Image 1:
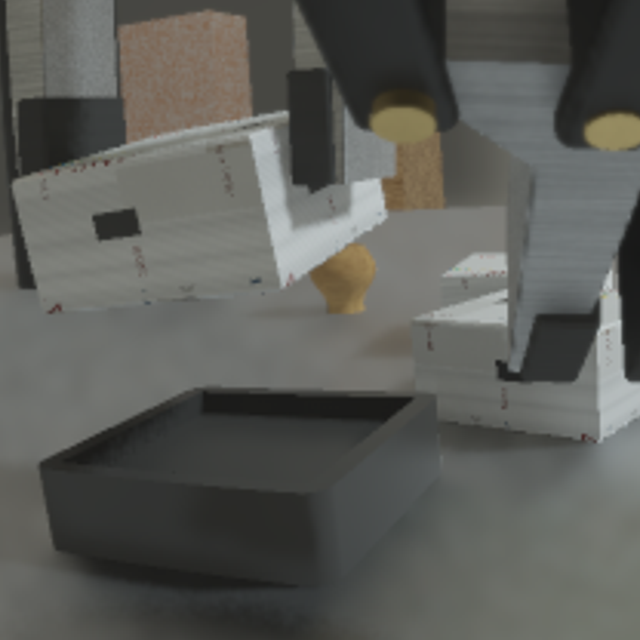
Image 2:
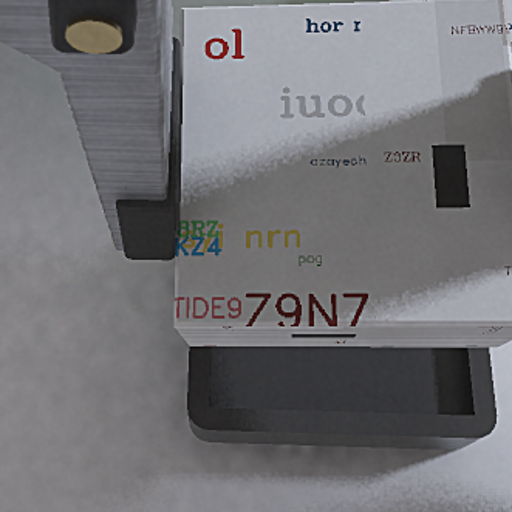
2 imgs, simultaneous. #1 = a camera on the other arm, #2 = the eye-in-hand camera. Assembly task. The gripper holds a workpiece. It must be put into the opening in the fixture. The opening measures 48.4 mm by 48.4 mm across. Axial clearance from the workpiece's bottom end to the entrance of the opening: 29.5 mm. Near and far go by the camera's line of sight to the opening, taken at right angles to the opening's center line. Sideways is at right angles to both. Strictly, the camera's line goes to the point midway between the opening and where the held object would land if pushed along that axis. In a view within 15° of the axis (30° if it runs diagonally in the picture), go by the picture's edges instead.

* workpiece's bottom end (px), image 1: (222, 264)
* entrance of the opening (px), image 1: (245, 429)
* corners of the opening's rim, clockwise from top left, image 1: (59, 462), (202, 391), (416, 397), (308, 483)
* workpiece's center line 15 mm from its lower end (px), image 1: (205, 184)
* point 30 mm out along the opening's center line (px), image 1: (228, 265)
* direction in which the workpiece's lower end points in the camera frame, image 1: [0.17, 0.95, 0.25]
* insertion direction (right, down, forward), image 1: [0.07, 0.99, 0.15]
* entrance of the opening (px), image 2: (336, 284)
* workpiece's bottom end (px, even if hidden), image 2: (335, 201)
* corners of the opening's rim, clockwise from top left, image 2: (215, 169), (450, 175), (474, 415), (208, 407)
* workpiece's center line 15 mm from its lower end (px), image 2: (342, 173)
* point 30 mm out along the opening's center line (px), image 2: (361, 227)
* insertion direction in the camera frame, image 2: [0.01, 0.43, 0.90]
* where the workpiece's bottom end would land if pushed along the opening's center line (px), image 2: (315, 261)
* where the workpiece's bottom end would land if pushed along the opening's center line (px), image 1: (239, 421)
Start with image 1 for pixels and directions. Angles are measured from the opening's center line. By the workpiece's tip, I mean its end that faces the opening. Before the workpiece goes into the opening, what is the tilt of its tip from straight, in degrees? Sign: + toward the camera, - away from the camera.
-4°
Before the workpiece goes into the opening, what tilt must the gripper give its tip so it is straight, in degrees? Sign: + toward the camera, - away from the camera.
+4°
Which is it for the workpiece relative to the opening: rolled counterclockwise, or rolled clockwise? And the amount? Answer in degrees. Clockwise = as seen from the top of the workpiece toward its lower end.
1° counterclockwise
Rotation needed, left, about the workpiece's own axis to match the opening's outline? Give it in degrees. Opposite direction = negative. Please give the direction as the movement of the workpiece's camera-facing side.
1
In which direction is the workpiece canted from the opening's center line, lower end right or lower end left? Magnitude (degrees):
7° right
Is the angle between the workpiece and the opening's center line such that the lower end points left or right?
right
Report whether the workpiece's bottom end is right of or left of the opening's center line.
left
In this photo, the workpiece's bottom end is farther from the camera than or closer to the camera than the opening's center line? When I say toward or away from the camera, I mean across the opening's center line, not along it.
farther
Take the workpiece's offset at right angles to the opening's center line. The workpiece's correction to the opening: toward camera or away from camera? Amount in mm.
Toward camera, 6.0 mm.
